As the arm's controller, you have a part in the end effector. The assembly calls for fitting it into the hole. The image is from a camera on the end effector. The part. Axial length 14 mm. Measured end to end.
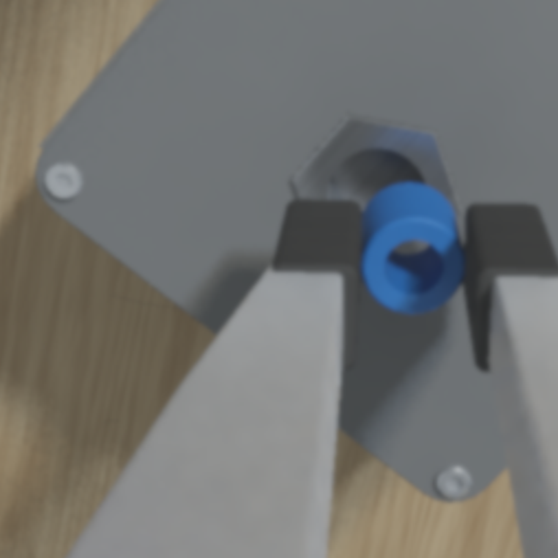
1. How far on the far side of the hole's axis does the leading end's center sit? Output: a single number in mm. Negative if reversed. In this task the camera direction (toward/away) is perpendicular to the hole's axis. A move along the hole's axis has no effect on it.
+1.6
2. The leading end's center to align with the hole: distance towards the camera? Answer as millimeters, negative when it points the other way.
+1.6
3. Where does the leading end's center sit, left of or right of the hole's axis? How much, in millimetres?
Right, 4.5 mm
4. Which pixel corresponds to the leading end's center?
[408, 228]
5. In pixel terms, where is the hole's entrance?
[377, 196]
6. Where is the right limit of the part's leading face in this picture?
[456, 227]
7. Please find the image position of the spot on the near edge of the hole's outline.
[376, 148]
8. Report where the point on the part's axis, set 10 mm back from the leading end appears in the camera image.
[412, 255]
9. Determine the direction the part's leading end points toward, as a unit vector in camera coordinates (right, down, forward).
[-0.06, -0.35, 0.94]
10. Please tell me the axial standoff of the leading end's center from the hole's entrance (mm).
10.8 mm
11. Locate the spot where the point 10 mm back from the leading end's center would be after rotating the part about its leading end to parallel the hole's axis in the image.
[409, 252]
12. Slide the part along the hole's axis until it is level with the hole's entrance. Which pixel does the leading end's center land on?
[407, 205]
